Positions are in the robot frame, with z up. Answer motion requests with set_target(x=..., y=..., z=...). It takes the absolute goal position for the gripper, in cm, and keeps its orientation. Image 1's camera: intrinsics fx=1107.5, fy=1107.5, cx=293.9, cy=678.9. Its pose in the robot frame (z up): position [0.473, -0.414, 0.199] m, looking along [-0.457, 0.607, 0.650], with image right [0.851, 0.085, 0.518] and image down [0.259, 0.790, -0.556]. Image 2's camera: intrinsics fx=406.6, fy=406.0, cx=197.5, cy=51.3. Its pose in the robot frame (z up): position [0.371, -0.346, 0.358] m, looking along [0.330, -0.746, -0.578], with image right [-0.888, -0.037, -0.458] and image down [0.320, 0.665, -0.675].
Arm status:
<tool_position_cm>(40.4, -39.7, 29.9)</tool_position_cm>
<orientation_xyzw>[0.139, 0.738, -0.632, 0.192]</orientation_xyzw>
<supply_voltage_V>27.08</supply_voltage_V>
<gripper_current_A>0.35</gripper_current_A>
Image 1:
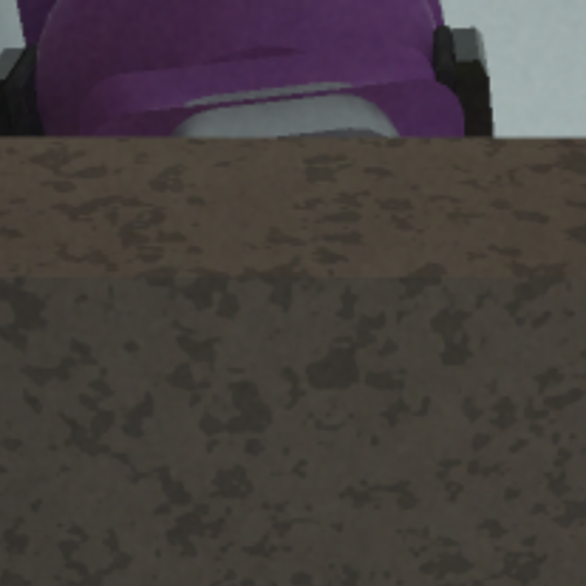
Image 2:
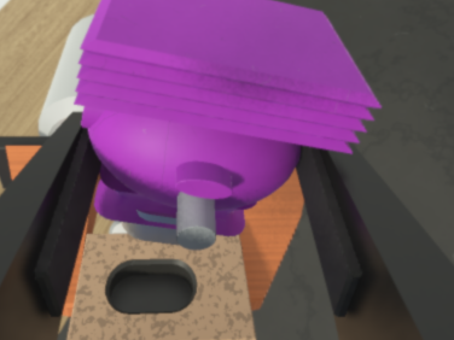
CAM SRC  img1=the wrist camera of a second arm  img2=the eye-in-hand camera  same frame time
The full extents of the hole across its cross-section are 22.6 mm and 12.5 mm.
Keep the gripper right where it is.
set_target(x=40.4, y=-39.7, z=29.9)

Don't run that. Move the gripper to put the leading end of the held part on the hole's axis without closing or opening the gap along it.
set_target(x=40.7, y=-39.8, z=30.1)
